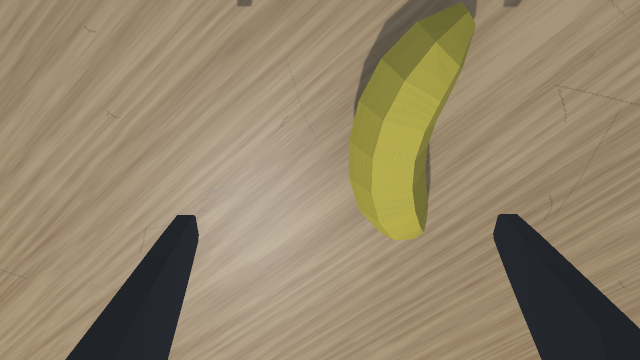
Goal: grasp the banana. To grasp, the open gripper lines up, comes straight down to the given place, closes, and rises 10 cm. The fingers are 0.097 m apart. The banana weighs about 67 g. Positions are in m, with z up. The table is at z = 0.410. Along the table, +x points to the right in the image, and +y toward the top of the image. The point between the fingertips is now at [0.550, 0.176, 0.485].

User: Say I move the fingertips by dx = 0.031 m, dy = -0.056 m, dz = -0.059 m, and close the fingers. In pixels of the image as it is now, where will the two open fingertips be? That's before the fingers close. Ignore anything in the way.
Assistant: [300, 241] and [492, 240]

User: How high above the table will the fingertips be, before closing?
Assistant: 0.015 m

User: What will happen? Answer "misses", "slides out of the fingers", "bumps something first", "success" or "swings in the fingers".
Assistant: slides out of the fingers

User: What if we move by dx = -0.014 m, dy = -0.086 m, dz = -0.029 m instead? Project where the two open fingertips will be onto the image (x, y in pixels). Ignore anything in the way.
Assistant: [208, 331] and [409, 330]

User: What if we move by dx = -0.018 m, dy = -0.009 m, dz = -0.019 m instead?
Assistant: [164, 213] and [425, 212]

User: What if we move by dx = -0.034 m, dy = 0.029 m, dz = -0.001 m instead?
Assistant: [64, 145] and [397, 144]

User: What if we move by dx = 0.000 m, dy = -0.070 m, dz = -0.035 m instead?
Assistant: [235, 297] and [439, 296]

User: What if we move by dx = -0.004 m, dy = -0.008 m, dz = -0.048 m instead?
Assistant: [216, 171] and [443, 170]

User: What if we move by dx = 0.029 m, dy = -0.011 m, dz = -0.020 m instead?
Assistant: [292, 215] and [547, 215]
